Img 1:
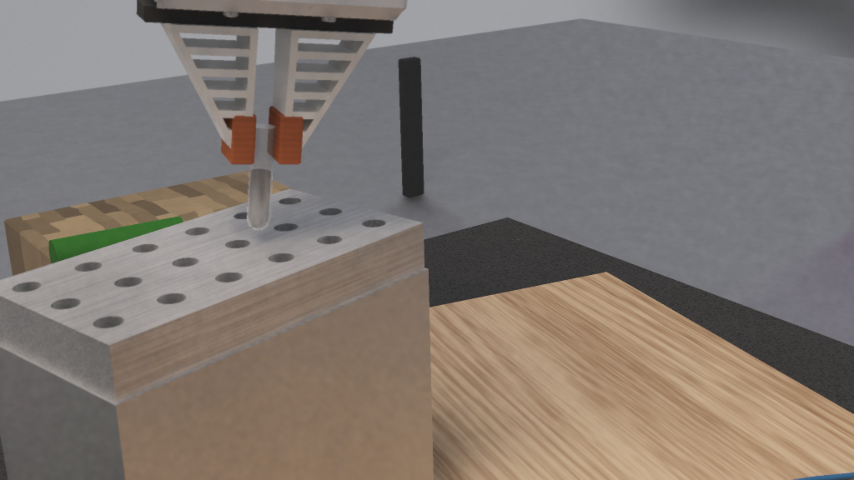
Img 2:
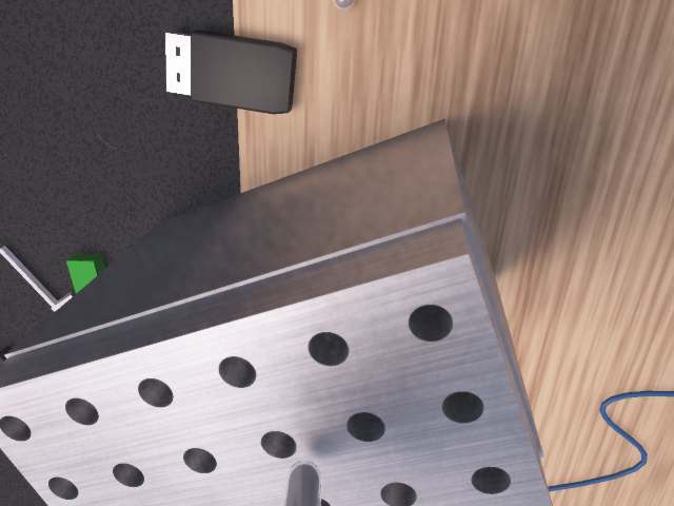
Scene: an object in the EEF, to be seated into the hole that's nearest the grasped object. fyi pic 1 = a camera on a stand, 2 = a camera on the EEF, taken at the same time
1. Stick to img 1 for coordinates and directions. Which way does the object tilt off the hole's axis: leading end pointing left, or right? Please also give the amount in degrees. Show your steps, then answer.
Leading end at (258, 229)
30 mm back along its center line: (262, 151)
If it were straight, that would be at (251, 151)
The difference has a component of 10.2 px right
At about 2.78 px/mm, that's 10.2 / 2.78 = 3.7 mm
Its tail end leans asin(3.7 / 30) = 7° that way, so its leading end points left
So: Left, 7°
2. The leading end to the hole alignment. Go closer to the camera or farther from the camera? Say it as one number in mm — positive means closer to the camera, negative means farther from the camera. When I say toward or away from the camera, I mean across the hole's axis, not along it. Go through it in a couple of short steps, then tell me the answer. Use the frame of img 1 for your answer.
Img 1: leading end at (258, 229), hole at (237, 244)
Img 2: leading end at (305, 465), hole at (278, 444)
Let g be the gap along the axis, d the offset away from img 1's camera, and s the offset to the right in img 1
s ≈ 7.8 mm
In img 1 it looks 4.8 mm out along the axis: 0.94 g + 0.33 d = 4.8
In img 2 it looks 2.5 mm out along the axis: 0.74 g - 0.67 d + 0.01 s = 2.5
Solving: g = 4.6 mm, d = 1.5 mm
So: +1.5
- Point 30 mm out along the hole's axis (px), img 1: (231, 166)
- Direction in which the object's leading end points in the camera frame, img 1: [-0.09, 0.95, 0.30]
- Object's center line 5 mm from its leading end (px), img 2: (304, 482)
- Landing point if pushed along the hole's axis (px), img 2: (309, 450)
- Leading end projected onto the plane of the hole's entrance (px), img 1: (259, 241)
